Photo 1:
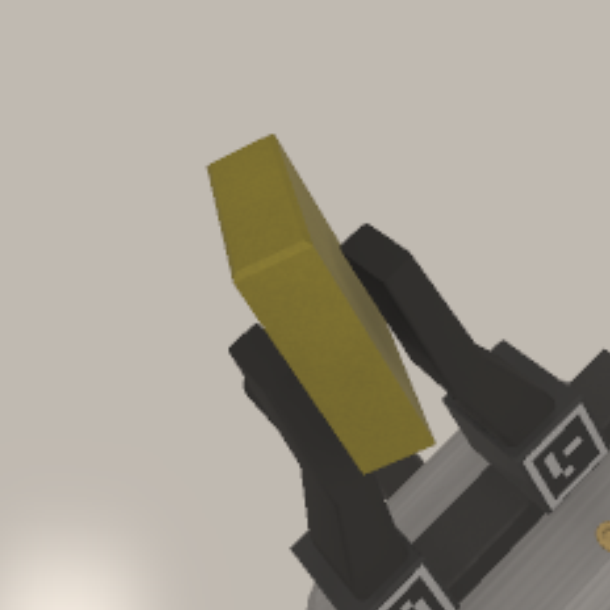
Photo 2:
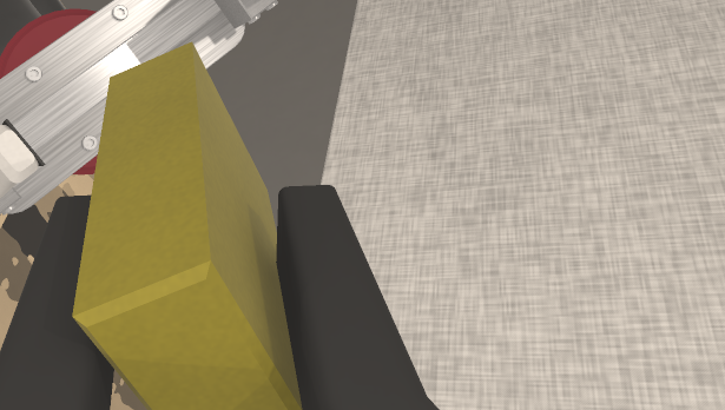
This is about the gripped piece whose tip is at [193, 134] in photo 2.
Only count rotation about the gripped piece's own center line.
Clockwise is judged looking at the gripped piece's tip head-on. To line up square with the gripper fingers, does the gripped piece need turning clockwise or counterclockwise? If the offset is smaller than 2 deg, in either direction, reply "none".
counterclockwise
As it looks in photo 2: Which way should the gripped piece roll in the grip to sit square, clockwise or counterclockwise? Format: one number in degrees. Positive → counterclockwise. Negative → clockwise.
-23
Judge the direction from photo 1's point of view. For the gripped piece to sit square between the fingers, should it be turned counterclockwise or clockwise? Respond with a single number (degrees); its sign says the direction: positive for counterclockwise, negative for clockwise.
23
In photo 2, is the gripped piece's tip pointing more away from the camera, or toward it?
away
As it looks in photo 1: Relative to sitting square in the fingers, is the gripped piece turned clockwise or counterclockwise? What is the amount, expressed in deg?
clockwise, 23 deg
